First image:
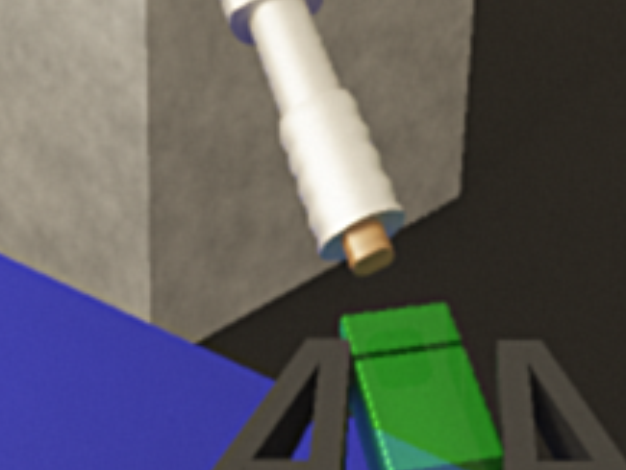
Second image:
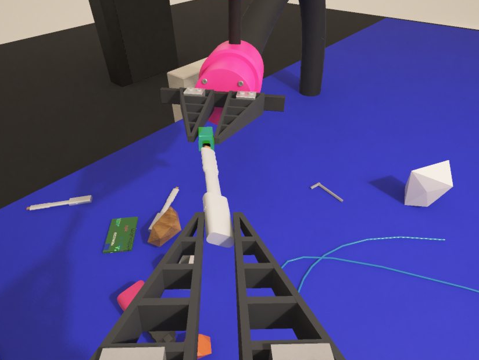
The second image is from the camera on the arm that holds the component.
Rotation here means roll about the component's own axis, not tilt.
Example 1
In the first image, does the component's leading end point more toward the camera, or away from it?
toward
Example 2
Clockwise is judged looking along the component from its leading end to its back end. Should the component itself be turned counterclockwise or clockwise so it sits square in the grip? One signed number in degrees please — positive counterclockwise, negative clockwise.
-24.0
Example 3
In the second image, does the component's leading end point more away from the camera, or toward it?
away
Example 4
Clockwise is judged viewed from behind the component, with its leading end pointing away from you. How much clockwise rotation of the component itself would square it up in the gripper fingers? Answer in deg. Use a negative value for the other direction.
-24.0
